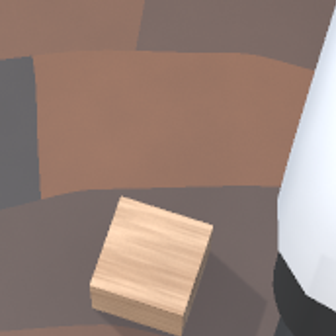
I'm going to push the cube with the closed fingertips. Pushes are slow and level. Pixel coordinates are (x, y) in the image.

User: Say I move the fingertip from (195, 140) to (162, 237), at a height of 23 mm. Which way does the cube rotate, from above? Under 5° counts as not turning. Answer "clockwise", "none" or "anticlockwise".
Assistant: none
